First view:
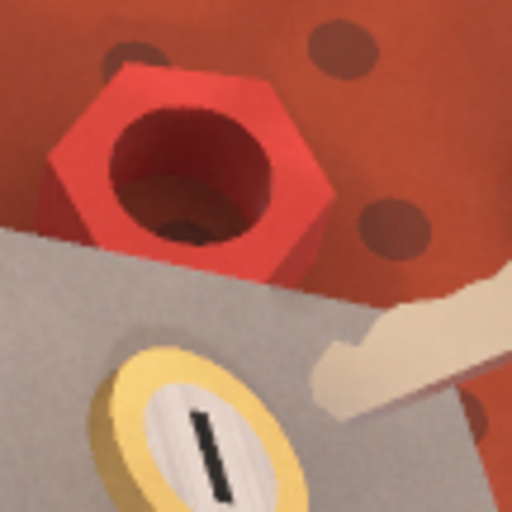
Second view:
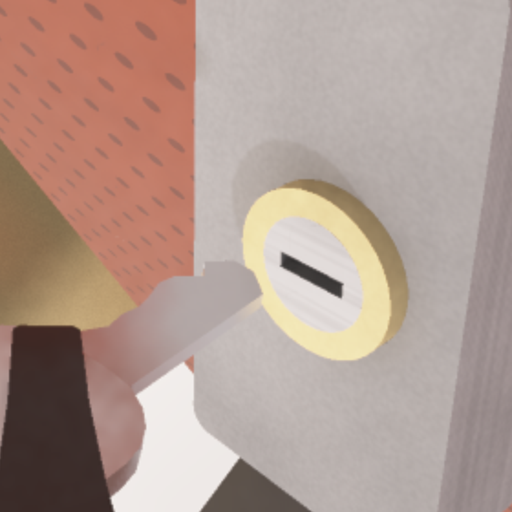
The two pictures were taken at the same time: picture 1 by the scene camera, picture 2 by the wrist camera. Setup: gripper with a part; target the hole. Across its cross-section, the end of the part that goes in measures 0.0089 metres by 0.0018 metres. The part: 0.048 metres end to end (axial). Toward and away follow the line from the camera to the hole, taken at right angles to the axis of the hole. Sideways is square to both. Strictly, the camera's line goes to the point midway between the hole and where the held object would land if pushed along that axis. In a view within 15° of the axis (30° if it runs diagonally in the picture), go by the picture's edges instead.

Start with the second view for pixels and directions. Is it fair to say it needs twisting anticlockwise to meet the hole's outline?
Yes
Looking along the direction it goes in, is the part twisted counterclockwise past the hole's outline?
No.
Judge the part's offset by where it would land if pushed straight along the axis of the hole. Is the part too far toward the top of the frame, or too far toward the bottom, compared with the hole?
Too far toward the top
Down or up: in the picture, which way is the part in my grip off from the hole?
up
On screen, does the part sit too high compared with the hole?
Yes
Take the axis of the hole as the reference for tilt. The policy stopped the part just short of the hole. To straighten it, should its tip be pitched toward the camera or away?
Its tip should be pitched toward the camera.
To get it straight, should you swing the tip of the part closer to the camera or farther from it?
closer
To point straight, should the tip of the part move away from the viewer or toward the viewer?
toward
